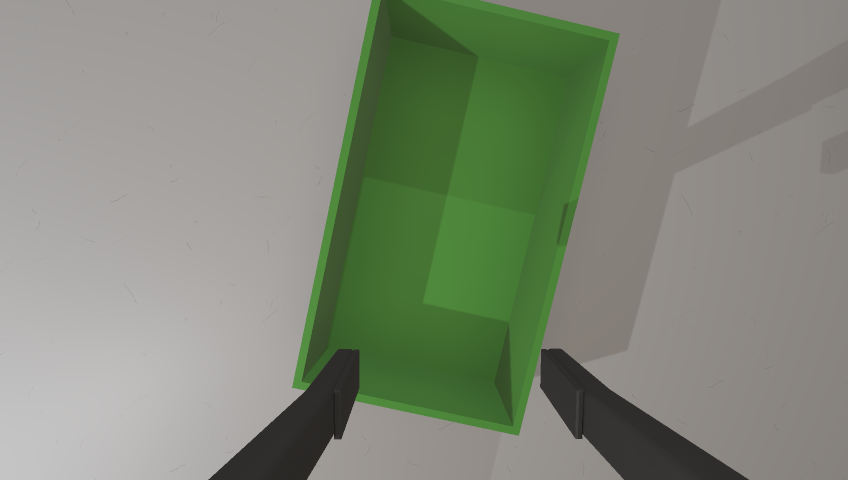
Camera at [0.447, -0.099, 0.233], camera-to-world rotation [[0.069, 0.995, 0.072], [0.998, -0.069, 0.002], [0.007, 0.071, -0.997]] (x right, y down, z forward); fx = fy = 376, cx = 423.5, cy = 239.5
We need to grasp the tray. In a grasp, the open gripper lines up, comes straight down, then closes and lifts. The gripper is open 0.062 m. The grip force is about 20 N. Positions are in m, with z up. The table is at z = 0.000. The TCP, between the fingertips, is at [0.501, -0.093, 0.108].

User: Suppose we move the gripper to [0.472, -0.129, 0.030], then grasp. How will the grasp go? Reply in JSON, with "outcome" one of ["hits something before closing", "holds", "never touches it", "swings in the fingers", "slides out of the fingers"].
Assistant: {"outcome": "holds"}

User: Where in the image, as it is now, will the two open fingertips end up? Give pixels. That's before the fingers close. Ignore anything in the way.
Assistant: [311, 261] and [425, 261]

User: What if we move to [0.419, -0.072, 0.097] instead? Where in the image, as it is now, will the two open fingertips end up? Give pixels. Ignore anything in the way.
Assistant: [403, 127] and [576, 128]

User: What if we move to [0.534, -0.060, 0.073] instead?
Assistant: [451, 402] and [591, 402]

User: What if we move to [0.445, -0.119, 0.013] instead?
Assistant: [332, 211] and [439, 211]
